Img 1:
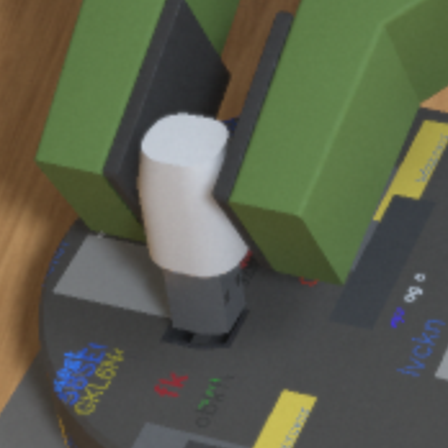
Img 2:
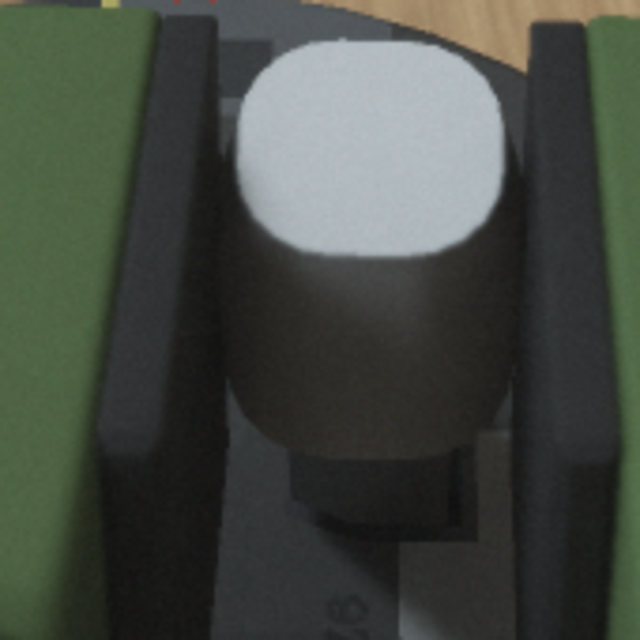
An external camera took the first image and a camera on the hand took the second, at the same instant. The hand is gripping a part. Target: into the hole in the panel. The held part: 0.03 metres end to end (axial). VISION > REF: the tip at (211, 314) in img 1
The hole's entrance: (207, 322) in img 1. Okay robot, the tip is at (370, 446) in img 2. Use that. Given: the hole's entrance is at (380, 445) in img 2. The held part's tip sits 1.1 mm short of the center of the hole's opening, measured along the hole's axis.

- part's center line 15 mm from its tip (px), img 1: (198, 229)
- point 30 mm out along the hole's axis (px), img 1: (178, 151)
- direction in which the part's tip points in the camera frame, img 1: [0.18, 0.73, 0.66]
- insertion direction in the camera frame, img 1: [0.19, 0.72, 0.67]
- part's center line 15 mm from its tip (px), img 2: (370, 311)
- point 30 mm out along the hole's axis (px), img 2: (381, 127)
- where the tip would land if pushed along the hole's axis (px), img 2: (370, 455)
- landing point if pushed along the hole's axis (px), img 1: (212, 320)

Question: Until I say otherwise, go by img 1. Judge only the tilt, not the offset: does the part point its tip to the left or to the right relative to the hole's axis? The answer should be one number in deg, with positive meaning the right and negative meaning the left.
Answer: -1

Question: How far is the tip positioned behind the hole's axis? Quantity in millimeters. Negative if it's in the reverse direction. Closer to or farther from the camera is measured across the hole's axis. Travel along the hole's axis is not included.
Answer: +0.2

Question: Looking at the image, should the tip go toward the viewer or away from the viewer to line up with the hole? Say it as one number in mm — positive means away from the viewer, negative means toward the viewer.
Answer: -0.2

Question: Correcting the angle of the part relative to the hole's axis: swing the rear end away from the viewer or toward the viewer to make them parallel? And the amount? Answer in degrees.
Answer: 1° toward
